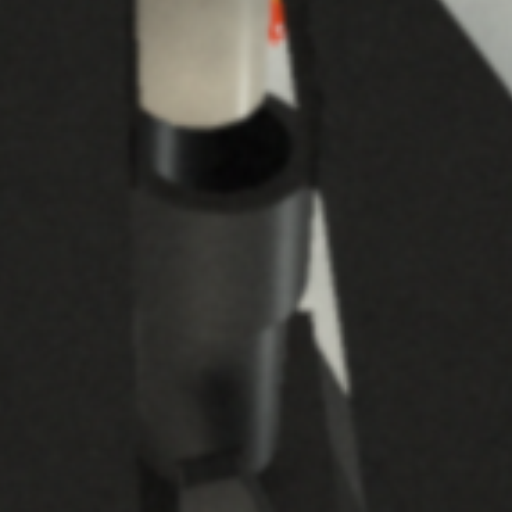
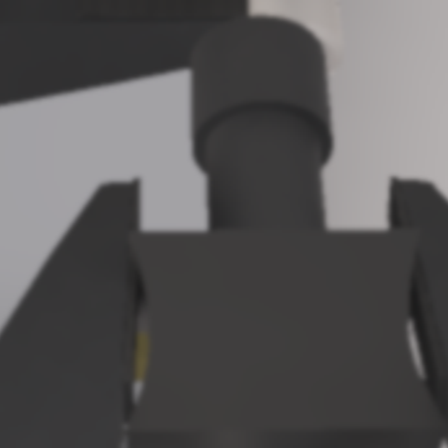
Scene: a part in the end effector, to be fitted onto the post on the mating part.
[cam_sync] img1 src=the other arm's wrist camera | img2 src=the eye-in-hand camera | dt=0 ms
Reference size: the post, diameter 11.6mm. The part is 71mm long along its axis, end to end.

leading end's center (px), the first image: (217, 142)
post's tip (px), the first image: (197, 90)
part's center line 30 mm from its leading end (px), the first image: (206, 393)
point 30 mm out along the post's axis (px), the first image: (188, 340)
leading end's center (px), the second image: (258, 61)
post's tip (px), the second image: (298, 61)
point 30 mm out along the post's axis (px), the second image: (313, 254)
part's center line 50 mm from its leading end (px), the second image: (276, 414)
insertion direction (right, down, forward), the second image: [-0.02, -0.77, 0.64]
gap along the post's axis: 1.3 mm
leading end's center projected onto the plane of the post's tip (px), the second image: (257, 54)
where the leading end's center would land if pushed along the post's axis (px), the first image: (217, 130)

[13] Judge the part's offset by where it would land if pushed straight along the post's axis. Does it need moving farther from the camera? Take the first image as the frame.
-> Yes.

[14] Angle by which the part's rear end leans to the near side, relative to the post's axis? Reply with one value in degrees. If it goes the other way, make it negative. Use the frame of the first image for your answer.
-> 0
